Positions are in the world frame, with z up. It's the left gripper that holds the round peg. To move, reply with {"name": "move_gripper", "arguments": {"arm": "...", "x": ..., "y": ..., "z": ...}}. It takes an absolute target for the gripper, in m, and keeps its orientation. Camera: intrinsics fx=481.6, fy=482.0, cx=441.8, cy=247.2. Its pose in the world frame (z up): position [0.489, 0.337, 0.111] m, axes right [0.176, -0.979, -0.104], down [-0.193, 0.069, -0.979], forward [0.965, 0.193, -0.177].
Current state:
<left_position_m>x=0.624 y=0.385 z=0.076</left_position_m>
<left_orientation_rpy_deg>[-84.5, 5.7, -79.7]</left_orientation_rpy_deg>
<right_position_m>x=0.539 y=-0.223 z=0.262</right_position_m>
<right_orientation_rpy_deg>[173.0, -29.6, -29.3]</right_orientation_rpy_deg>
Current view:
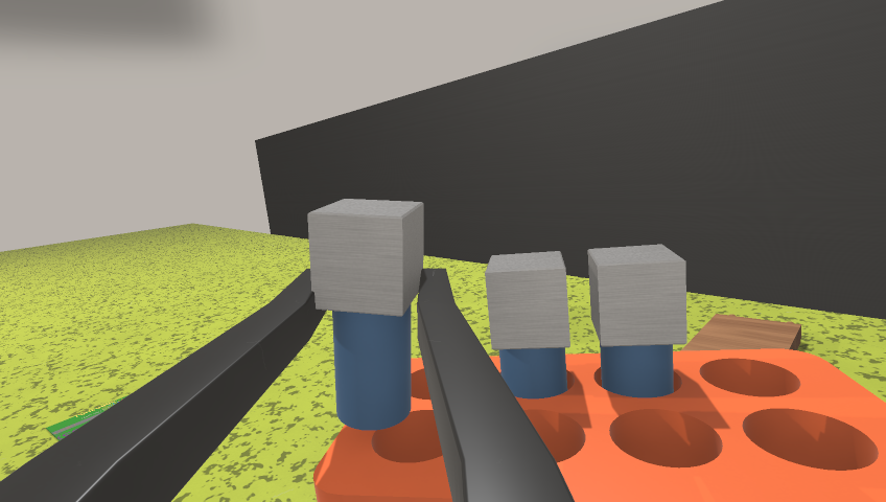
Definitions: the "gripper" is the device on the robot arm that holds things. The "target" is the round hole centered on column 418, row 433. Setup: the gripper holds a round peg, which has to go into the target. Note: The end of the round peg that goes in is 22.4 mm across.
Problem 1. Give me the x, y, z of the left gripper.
x=0.624 y=0.385 z=0.076

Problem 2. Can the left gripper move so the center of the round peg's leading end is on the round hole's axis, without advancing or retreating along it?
{"name": "move_gripper", "arguments": {"arm": "left", "x": 0.621, "y": 0.371, "z": 0.076}}
